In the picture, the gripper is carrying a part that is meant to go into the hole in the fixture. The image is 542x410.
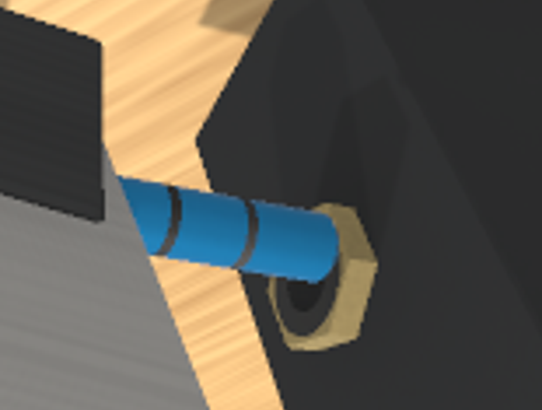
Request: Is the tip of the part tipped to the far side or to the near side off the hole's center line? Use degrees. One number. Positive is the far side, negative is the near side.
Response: 0
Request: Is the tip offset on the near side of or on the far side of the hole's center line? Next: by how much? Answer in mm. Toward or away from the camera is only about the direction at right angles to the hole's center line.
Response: 4.6 mm to the near side
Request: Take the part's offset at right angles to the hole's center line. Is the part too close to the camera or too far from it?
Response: Too close
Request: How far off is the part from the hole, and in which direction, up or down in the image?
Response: 2.7 mm up
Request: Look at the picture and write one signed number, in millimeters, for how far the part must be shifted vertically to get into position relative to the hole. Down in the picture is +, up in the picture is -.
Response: +2.7 mm
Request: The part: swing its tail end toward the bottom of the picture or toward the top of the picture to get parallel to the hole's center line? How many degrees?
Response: 0°
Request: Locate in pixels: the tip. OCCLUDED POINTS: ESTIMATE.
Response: (326, 248)
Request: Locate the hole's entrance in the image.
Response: (306, 275)
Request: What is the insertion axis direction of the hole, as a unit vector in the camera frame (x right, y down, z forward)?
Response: [0.92, 0.18, 0.36]
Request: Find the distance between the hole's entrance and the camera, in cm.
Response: 13.0 cm
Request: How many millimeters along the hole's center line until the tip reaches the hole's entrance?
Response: 1.2 mm
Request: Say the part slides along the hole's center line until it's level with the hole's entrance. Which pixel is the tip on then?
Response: (337, 250)
